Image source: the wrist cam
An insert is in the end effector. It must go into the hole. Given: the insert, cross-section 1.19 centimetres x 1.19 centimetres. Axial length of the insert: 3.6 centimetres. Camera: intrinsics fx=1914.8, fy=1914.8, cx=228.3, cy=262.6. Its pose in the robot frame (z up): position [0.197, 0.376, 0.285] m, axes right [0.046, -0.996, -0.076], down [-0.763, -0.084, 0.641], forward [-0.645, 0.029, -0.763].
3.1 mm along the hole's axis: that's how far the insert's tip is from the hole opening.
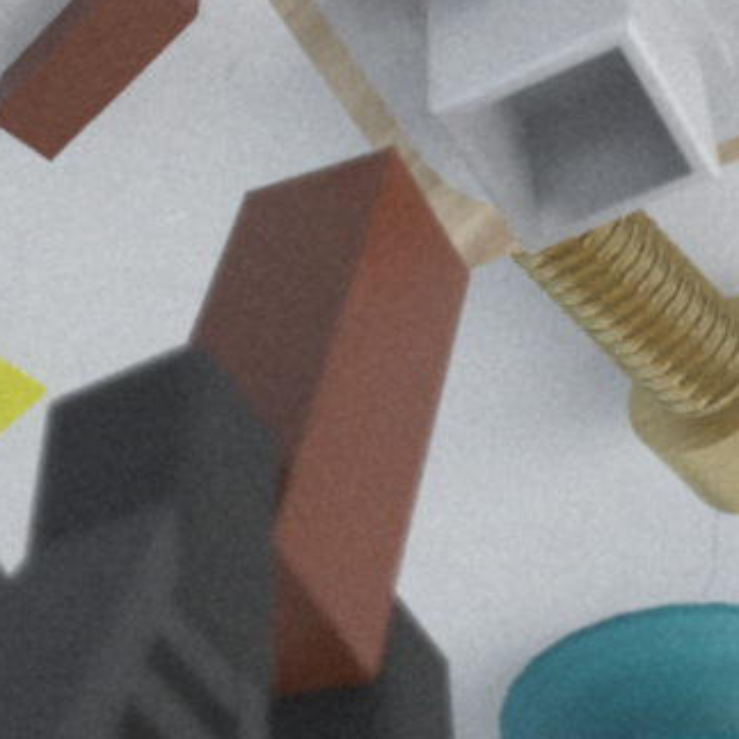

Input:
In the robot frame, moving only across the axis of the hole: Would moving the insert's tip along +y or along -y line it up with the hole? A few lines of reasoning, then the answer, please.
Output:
Move right ≈ 15.3 mm, along [0.15, -0.99, 0.00]
Move to the far side ≈ -4.6 mm, along [-0.99, -0.15, 0.00]
y: 15.3 × -0.99 + -4.6 × -0.15 = -14.5 mm
=> -y
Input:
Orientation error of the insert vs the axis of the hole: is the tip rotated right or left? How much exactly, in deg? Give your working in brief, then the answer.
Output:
Tip at (358, 232)
20 mm back along its center line: (295, 432)
If it were straight, that would be at (350, 434)
The difference has a component of 54.8 px left
At about 15.95 px/mm, that's 54.8 / 15.95 = 3.4 mm
Its back end leans asin(3.4 / 20) = 10° that way, so its tip points right
=> 10 deg right
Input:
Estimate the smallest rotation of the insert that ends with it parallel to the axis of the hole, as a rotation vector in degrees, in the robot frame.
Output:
[10, 1, 0]
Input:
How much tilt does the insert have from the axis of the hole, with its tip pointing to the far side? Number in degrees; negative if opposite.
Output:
0
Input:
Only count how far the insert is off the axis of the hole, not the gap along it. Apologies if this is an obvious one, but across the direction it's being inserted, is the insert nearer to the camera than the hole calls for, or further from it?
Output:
further
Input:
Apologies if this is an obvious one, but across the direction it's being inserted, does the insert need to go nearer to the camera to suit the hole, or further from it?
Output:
nearer
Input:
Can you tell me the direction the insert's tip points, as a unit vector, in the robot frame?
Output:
[0.03, -0.17, -0.99]
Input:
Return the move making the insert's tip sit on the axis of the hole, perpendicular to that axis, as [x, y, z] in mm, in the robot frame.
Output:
[6.8, -14.4, 0.0]
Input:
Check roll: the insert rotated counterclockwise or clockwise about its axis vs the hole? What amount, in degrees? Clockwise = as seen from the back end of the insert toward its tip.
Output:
2 deg clockwise
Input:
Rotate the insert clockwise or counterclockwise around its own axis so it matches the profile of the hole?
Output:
Counterclockwise
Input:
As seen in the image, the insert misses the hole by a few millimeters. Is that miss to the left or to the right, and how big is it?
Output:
To the left, 15.3 mm
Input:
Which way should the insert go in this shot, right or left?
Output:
It should go right.
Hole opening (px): (576, 145)
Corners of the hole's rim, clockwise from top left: (456, 117), (619, 44), (695, 172), (536, 238)
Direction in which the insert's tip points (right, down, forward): [0.25, -0.64, 0.73]
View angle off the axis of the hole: 37 deg
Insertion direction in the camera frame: [0.08, -0.64, 0.76]
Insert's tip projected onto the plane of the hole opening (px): (359, 205)
